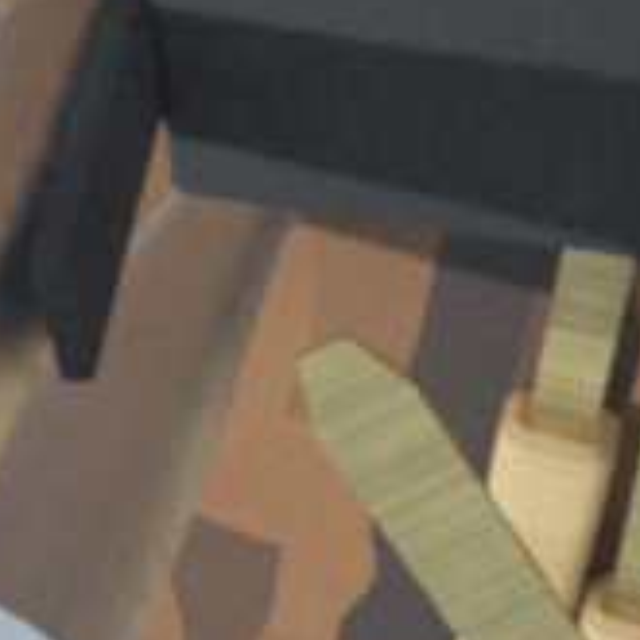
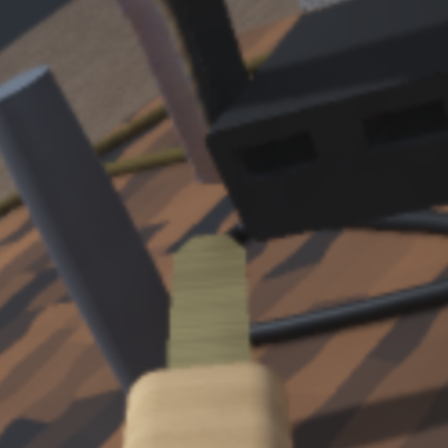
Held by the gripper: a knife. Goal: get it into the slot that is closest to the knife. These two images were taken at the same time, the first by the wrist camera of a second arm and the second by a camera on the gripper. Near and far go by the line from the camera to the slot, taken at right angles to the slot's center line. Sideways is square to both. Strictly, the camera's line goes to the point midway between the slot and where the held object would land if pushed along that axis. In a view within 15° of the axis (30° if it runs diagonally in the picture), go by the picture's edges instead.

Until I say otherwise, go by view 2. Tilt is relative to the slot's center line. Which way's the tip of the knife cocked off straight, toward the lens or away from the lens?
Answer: Away

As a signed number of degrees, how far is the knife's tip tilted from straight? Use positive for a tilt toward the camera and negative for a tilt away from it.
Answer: -26°

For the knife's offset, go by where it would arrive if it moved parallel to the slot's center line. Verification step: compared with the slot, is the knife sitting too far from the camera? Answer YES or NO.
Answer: YES

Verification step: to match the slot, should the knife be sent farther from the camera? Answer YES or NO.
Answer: NO

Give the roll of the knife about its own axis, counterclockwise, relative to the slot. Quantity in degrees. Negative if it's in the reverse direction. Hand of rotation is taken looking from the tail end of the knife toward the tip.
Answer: -19

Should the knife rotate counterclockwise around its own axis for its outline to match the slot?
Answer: yes
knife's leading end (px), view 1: (321, 344)
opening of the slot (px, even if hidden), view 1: (326, 157)
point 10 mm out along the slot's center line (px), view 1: (330, 242)
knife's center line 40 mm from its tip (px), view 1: (511, 621)
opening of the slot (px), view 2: (276, 157)
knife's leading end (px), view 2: (209, 237)
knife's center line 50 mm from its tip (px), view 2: (209, 386)
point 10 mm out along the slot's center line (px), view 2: (251, 191)
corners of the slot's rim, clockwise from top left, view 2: (235, 153), (307, 135), (318, 162), (246, 178)
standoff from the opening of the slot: 23.0 mm
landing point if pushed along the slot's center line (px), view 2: (268, 156)
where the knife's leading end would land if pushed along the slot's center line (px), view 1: (310, 159)
